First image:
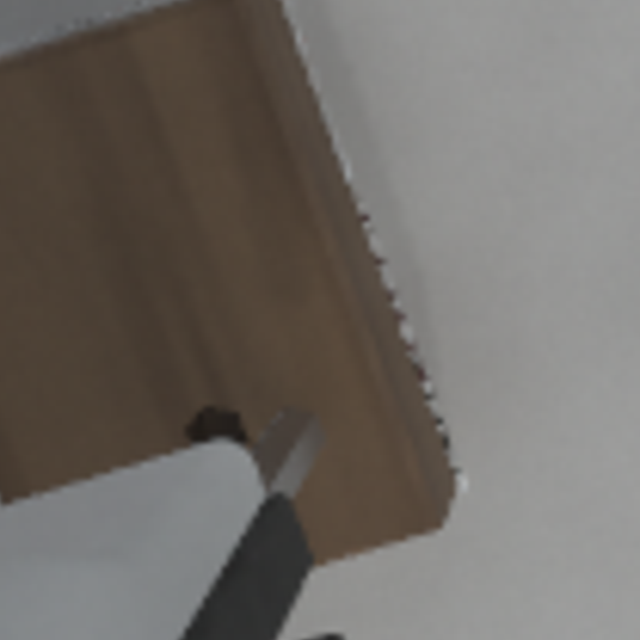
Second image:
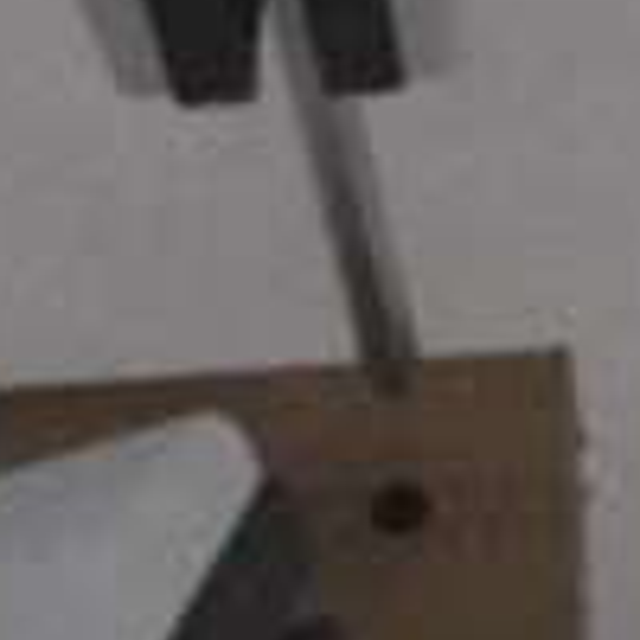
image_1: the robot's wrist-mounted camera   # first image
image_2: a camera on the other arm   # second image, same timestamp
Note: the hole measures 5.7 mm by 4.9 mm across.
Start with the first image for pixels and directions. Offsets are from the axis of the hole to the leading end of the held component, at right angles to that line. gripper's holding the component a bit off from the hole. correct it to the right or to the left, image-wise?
to the left

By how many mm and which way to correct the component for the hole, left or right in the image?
8 mm left

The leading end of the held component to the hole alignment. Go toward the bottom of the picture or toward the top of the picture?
down

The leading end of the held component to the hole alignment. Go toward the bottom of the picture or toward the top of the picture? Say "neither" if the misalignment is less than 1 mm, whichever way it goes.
down
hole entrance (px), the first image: (217, 435)
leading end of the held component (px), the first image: (297, 432)
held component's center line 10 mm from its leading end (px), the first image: (274, 468)
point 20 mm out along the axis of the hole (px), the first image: (163, 510)
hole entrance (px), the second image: (399, 507)
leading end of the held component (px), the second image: (394, 380)
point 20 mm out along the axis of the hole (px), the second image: (362, 370)
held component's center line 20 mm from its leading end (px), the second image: (357, 233)
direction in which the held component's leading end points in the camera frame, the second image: [0.02, 0.59, 0.80]
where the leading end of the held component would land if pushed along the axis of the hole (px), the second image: (405, 421)
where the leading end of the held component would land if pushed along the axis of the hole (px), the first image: (310, 411)
